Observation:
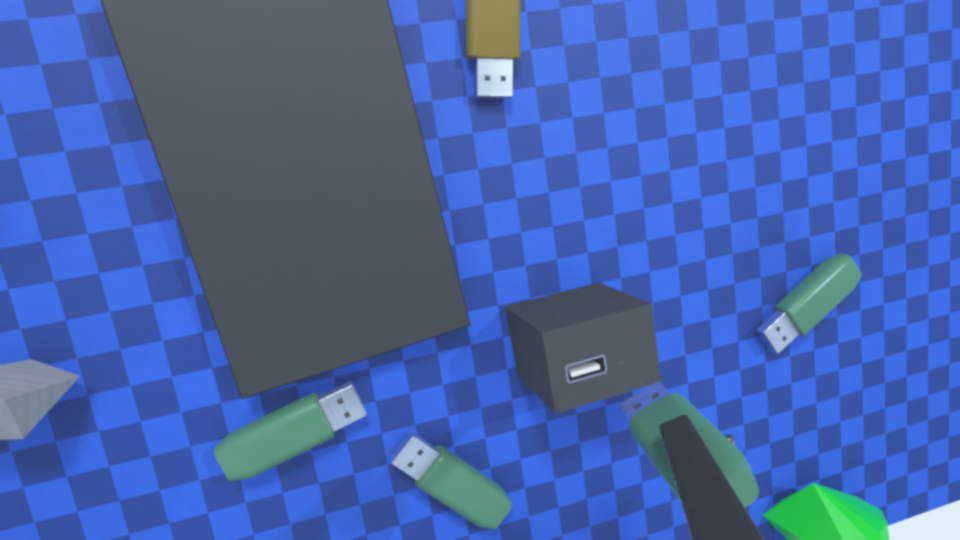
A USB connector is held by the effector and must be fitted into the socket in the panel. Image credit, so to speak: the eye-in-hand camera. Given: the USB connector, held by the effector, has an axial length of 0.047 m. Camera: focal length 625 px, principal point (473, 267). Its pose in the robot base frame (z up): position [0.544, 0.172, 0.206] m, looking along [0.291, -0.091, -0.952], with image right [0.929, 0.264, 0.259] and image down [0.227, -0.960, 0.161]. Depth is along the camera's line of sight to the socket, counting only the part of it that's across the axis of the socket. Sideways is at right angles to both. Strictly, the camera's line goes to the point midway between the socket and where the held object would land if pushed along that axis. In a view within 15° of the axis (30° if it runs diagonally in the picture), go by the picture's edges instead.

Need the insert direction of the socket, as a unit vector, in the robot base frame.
[0.00, 0.00, -1.00]
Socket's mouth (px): (586, 369)
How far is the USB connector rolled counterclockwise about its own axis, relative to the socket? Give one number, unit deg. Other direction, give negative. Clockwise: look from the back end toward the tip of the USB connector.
20
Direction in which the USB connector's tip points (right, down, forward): [-0.09, -0.20, 0.98]
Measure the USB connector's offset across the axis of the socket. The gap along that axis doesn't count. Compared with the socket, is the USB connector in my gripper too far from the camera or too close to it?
It's too far from the camera.
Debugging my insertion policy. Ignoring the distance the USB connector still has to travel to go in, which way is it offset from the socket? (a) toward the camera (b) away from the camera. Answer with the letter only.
b
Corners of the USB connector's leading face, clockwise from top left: (619, 403), (658, 380), (665, 394), (626, 416)
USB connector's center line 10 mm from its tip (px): (656, 415)
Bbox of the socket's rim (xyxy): [566, 356, 605, 381]
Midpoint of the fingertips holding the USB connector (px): (689, 454)
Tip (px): (642, 398)
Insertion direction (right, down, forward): [-0.26, -0.16, 0.95]
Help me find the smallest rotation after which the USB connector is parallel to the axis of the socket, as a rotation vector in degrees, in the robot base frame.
[-5, 9, 0]
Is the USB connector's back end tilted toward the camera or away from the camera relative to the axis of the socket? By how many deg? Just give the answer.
Toward, 7°
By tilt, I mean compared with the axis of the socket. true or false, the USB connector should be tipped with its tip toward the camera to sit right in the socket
true
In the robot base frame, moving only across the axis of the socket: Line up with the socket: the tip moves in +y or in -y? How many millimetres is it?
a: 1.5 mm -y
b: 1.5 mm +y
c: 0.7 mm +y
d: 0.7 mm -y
a
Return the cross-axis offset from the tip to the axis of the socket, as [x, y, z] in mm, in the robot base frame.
[-2.7, -1.5, 0.0]
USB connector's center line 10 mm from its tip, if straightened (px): (663, 413)
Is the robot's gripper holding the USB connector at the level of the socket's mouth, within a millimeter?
No
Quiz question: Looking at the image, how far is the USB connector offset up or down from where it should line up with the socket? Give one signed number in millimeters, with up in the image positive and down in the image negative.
+2.4 mm
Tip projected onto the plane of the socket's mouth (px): (595, 366)
